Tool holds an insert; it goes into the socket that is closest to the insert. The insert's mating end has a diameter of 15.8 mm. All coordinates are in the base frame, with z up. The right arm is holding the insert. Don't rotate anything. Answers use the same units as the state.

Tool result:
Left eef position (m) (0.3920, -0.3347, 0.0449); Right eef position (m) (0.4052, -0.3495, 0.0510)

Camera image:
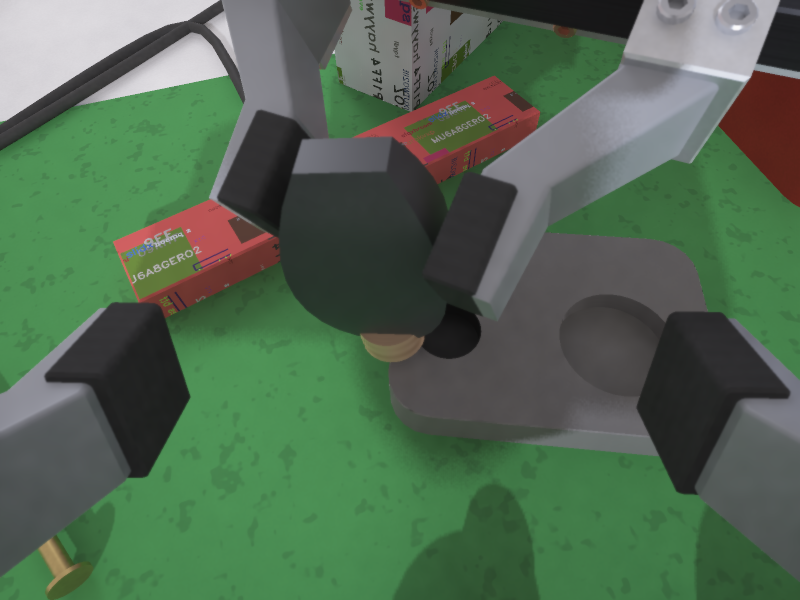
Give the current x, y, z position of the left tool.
(0.3920, -0.3347, 0.0449)
